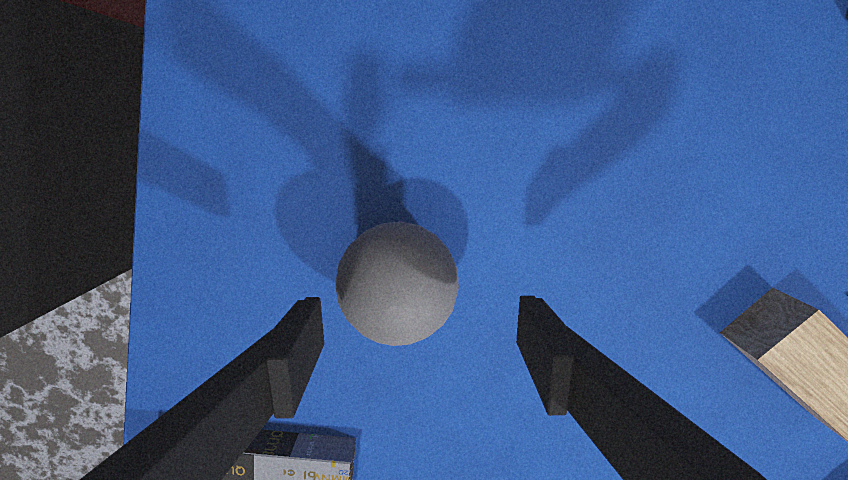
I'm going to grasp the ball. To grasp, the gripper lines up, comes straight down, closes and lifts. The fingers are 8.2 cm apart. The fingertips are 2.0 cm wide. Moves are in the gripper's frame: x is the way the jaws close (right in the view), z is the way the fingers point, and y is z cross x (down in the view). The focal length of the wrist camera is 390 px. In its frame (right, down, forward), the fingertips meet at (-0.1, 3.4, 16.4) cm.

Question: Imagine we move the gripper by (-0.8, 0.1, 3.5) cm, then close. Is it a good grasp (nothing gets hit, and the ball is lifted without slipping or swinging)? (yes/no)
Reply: yes
